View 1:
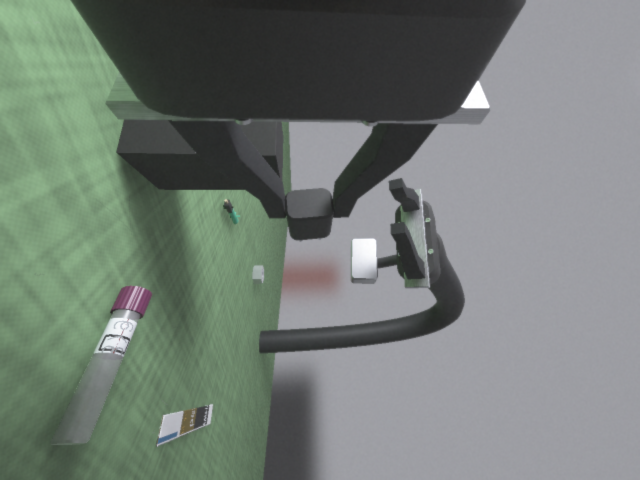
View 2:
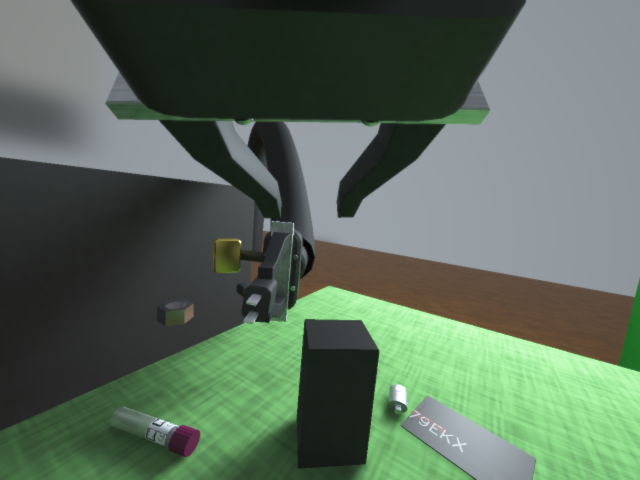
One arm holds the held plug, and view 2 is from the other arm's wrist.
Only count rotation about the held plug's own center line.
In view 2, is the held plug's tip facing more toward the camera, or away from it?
toward
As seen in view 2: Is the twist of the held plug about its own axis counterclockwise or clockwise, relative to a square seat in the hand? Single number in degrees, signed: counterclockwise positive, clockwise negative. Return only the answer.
-5
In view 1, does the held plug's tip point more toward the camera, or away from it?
away
